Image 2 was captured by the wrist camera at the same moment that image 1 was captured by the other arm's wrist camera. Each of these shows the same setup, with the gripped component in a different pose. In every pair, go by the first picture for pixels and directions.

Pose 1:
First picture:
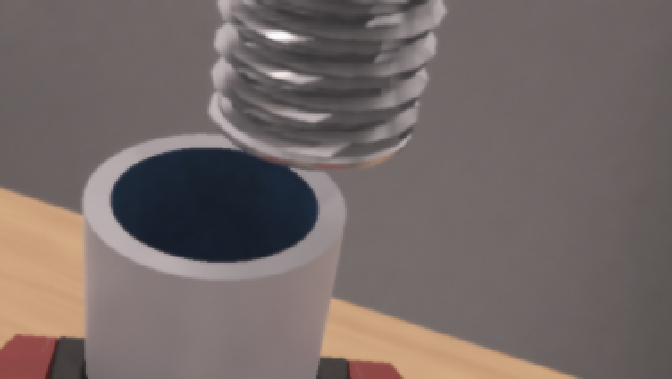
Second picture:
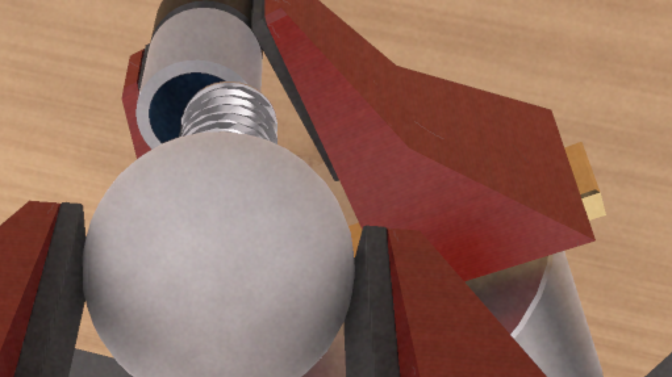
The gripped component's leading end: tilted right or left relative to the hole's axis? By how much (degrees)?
1° left
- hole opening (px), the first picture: [214, 201]

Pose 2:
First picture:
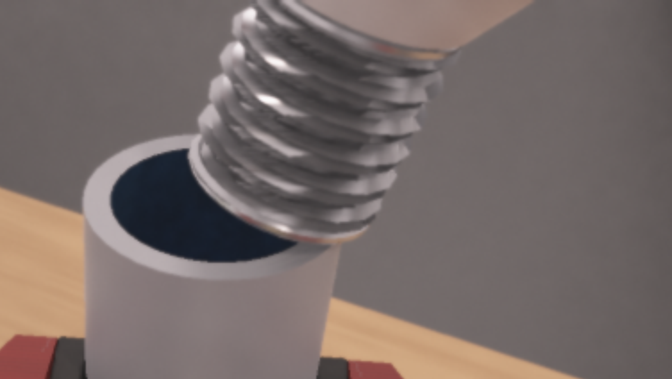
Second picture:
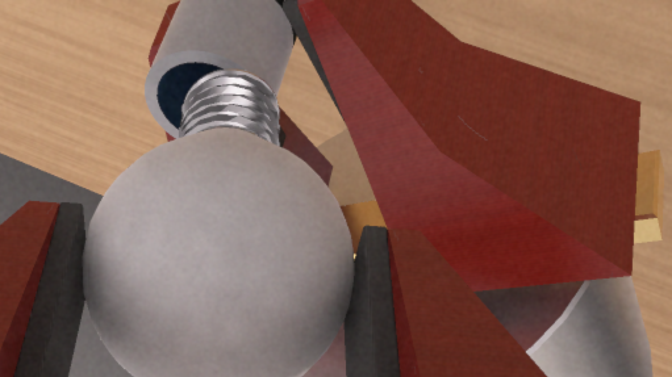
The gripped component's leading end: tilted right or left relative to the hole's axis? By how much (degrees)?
15° left
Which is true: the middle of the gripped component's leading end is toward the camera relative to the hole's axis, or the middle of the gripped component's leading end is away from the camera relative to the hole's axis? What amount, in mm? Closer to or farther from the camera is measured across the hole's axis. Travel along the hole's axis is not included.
1 mm toward
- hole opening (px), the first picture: [214, 201]

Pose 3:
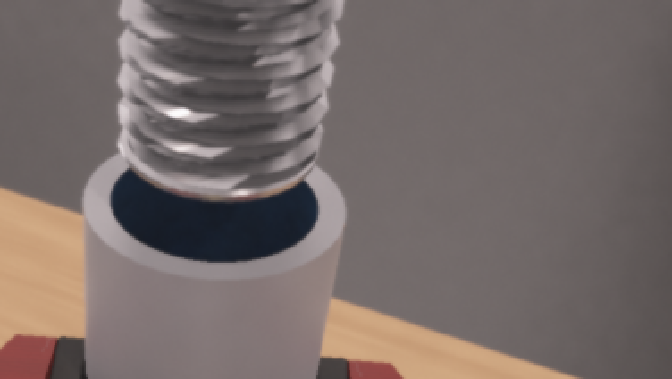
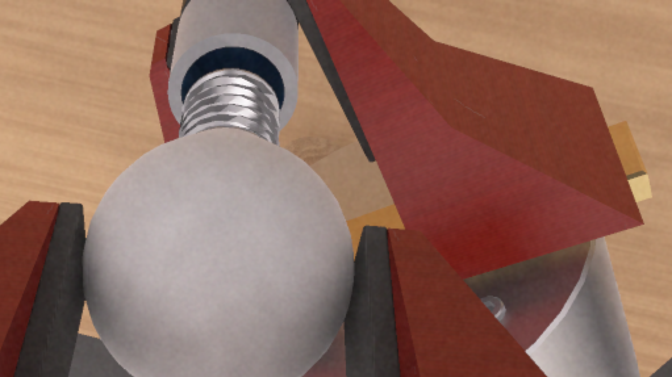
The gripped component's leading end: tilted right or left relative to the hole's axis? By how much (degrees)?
0°
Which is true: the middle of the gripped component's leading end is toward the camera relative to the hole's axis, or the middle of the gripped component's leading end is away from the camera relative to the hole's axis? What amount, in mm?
0 mm
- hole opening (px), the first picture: [214, 201]

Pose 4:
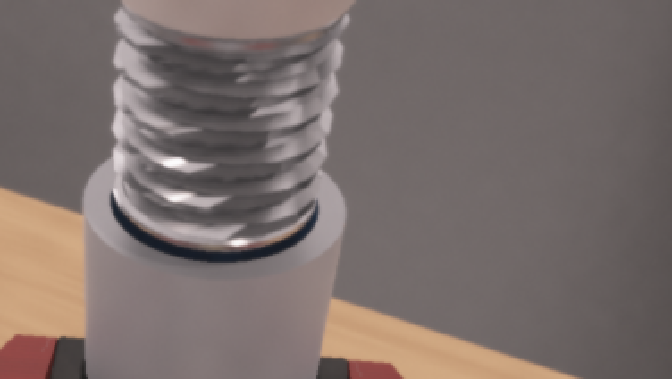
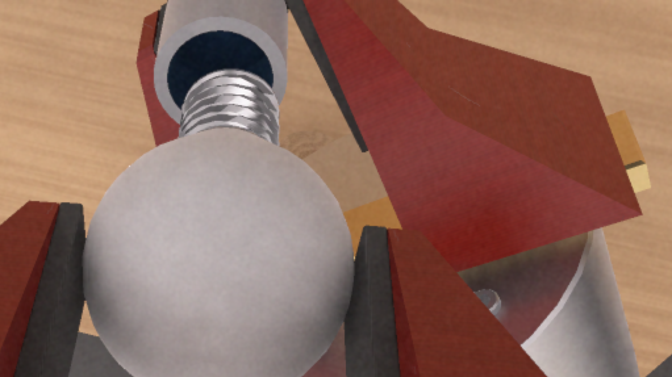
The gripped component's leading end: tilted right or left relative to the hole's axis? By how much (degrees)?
0°
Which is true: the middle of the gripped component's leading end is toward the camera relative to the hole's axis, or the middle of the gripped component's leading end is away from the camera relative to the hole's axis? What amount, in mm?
3 mm toward
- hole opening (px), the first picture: [214, 201]

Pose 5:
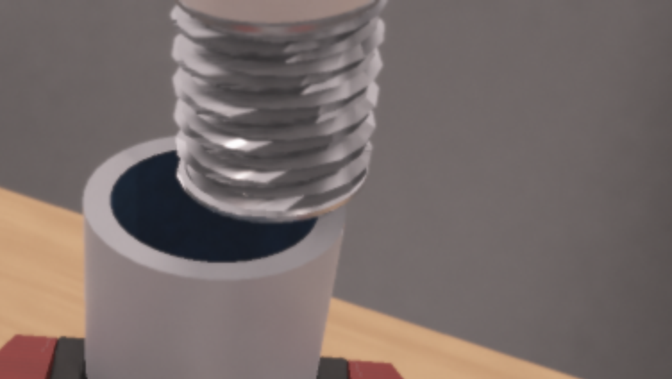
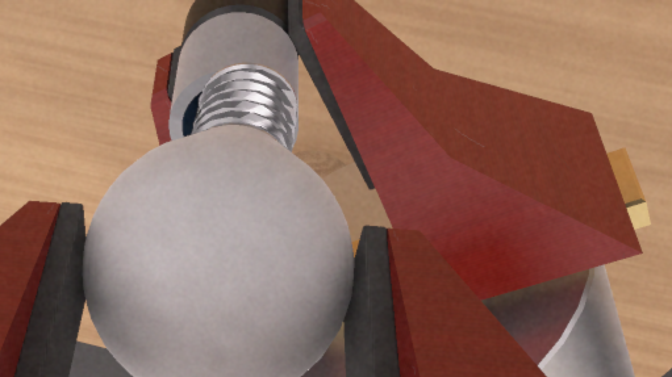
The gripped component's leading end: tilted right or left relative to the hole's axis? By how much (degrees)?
5° right
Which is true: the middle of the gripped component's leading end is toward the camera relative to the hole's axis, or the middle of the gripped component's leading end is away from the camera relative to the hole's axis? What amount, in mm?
3 mm away
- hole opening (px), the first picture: [214, 201]

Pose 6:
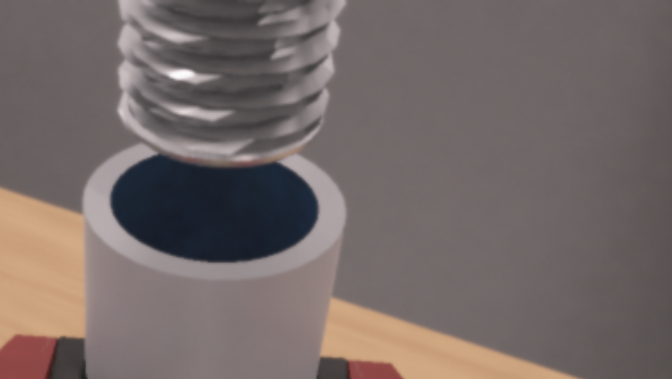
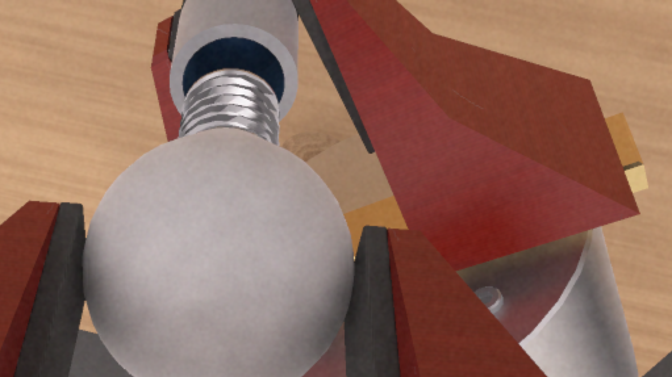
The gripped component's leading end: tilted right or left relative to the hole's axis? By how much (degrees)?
0°
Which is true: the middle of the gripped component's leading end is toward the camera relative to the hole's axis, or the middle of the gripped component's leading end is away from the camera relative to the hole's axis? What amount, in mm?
0 mm
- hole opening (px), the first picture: [214, 201]
